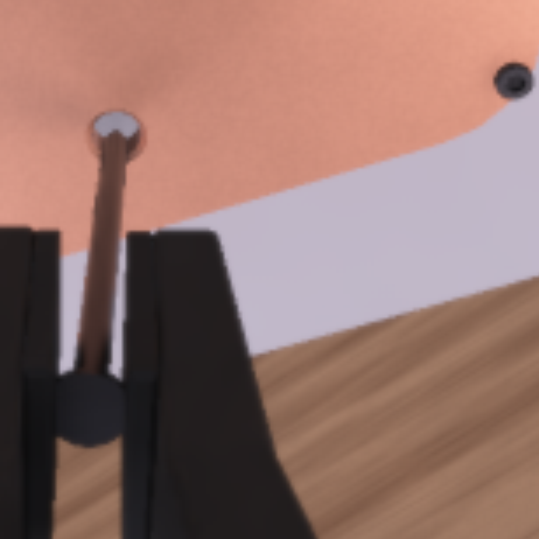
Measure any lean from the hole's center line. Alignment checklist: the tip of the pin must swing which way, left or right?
left
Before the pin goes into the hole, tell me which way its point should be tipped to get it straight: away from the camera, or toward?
Toward
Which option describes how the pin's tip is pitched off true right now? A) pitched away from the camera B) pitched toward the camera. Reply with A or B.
A
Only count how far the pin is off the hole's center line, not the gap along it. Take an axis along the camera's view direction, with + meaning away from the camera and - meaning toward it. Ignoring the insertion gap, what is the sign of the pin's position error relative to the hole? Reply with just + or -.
-
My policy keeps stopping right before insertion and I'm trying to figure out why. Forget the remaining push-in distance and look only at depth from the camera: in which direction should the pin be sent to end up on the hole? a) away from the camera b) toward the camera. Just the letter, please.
a
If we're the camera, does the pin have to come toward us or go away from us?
away from us
